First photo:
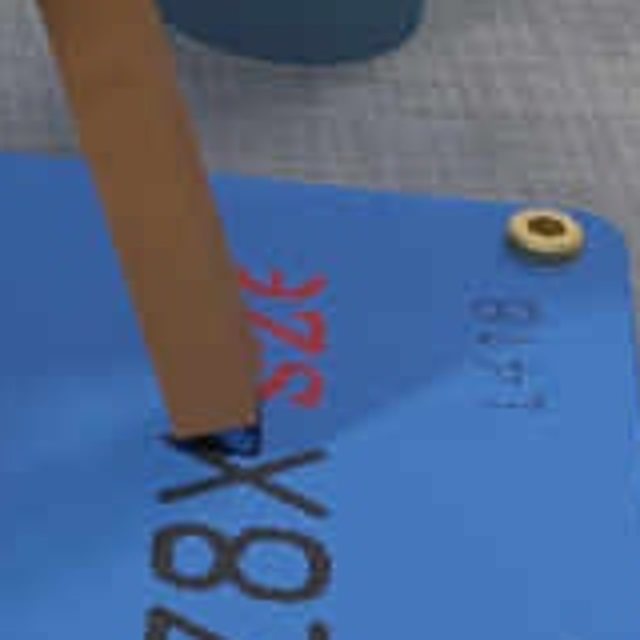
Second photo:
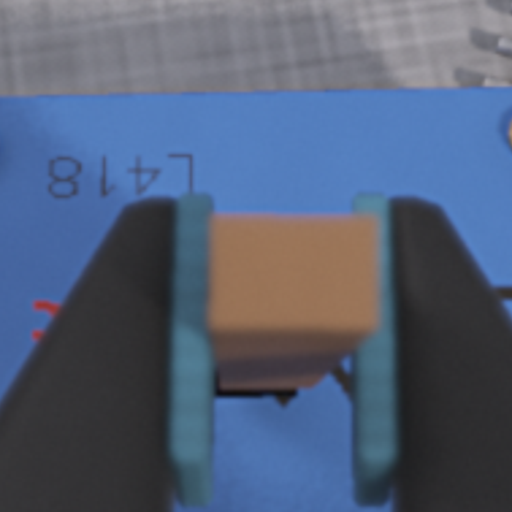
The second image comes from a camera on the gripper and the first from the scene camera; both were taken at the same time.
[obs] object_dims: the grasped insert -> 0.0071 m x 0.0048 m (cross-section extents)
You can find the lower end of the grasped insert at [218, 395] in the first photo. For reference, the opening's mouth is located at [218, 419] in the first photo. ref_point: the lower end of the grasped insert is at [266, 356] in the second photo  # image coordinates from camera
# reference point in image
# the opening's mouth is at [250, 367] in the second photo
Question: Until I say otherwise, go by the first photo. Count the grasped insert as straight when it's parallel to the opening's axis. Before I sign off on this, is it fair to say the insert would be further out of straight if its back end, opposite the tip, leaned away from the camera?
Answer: No

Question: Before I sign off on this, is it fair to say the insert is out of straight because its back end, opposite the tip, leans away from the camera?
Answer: No

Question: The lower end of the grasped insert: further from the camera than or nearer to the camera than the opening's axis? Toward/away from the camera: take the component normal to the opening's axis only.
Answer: Nearer

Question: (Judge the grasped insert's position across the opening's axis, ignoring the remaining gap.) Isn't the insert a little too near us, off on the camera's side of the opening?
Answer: Yes

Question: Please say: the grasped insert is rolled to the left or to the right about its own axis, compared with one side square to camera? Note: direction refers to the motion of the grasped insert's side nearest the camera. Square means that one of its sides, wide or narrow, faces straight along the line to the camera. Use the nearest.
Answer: Left

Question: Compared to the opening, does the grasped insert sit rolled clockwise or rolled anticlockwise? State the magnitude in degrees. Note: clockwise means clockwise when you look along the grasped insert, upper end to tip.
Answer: 1 degree clockwise

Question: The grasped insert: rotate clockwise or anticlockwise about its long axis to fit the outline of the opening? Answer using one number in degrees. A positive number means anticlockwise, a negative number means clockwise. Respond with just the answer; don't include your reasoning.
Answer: 1

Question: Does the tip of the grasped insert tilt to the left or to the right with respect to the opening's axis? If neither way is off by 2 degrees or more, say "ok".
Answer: Right
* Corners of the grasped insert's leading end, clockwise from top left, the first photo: [181, 368], [261, 353], [257, 422], [175, 438]
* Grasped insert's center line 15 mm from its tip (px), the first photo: [150, 177]
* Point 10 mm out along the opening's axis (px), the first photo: [236, 272]
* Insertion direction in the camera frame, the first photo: [-0.11, 0.90, 0.43]
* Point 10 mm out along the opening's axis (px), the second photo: [248, 313]
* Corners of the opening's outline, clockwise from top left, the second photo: [203, 338], [296, 337], [297, 396], [203, 398]
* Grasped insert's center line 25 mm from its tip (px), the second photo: [273, 337]
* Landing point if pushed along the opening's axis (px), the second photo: [266, 369]
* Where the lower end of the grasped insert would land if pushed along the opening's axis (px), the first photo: [214, 431]

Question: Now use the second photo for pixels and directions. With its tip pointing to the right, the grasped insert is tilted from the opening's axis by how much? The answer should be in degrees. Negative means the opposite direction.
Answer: -1

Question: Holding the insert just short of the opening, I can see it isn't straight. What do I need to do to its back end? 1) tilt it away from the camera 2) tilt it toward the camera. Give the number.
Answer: 1

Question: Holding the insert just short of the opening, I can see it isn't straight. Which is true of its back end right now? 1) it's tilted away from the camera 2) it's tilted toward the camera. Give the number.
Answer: 2
